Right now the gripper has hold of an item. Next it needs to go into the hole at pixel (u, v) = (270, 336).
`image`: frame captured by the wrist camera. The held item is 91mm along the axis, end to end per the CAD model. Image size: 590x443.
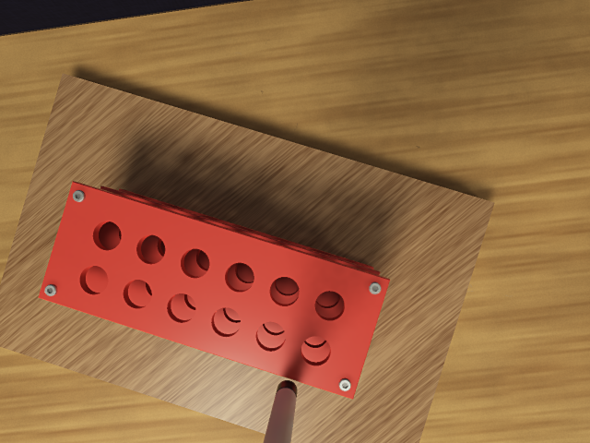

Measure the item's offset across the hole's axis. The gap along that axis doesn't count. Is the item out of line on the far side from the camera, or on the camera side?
On the far side from the camera, 19.7 mm.
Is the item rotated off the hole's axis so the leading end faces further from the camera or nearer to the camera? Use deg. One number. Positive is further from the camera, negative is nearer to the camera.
1.3
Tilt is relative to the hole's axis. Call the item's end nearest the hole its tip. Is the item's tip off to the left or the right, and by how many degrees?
The right, 1.5°
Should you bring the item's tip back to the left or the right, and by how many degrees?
The left, 1.5°
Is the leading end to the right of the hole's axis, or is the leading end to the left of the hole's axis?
Right
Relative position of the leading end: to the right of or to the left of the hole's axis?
Right
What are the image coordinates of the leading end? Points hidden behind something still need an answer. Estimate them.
[287, 389]
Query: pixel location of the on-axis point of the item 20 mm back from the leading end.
[283, 411]
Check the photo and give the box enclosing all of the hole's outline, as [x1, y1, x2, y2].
[256, 321, 285, 351]
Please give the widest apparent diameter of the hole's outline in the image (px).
30 px
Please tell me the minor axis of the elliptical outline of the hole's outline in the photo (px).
29 px
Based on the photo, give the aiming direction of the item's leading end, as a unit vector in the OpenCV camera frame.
[0.06, 0.02, 1.00]
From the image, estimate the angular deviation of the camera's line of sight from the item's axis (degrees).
23.0°
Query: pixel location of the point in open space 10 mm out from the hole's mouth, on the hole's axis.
[268, 344]
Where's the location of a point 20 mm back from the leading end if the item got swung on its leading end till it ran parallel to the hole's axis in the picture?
[284, 413]
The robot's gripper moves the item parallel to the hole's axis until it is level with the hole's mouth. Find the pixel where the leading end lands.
[287, 386]
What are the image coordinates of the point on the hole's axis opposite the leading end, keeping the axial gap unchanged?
[269, 338]
